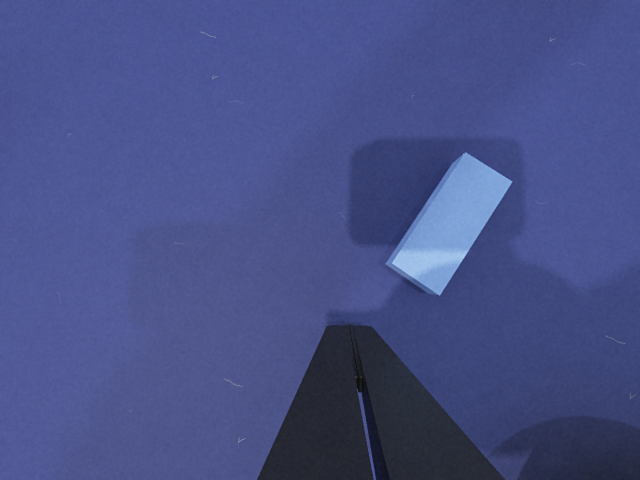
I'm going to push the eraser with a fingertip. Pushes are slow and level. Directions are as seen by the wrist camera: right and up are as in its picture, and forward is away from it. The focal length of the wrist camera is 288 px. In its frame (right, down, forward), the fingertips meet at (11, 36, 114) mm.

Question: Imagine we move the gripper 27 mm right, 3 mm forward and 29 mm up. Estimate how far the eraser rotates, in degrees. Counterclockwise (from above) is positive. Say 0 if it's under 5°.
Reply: 0

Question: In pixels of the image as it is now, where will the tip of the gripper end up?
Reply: (414, 256)
